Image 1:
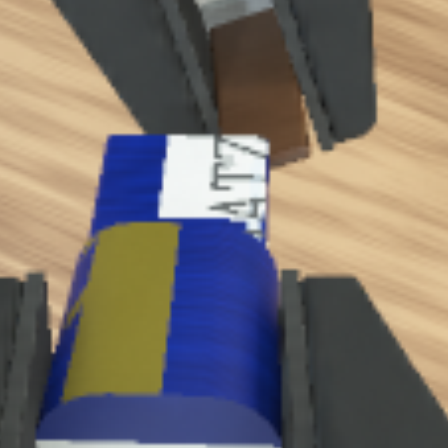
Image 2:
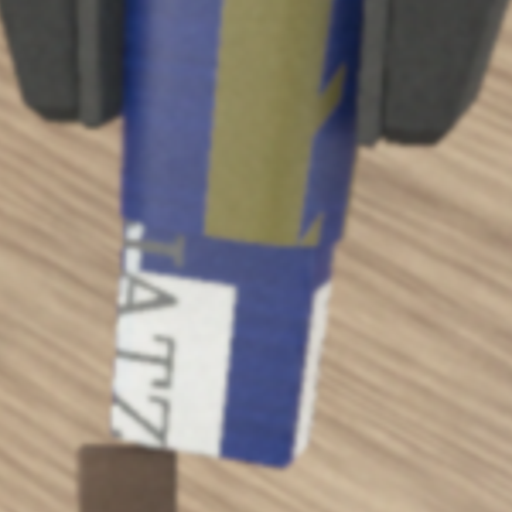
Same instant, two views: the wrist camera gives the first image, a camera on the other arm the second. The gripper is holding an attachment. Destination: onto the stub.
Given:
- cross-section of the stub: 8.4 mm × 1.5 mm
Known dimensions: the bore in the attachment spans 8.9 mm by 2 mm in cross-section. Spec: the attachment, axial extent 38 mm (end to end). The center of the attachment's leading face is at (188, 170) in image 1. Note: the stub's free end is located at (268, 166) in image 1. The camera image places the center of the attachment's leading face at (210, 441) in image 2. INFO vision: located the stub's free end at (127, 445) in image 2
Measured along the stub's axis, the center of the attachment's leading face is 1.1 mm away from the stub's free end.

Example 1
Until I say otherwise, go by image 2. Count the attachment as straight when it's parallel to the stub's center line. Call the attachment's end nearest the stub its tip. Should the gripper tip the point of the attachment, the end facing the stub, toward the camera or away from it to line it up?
Toward the camera
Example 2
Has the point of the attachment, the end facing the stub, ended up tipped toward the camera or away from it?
Away from it
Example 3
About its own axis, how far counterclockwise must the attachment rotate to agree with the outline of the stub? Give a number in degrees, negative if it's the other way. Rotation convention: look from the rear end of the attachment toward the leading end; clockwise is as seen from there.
19
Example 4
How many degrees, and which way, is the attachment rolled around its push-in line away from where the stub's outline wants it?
19° clockwise.
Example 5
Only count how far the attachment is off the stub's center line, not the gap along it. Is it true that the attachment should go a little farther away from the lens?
Yes
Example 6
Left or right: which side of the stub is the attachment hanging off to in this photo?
right
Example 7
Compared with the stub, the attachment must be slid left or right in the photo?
Left
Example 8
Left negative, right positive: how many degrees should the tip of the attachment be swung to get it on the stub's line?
5°
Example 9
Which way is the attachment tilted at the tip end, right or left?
Left
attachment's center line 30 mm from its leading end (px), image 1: (166, 387)
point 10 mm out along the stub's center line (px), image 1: (277, 234)
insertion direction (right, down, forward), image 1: [-0.07, -0.71, 0.70]
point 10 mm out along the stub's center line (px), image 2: (125, 320)
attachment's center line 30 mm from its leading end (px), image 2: (251, 24)
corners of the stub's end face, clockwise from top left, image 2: (77, 443), (177, 443), (177, 447), (76, 447)
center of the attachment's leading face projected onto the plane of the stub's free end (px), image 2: (210, 454)
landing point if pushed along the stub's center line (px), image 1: (188, 164)
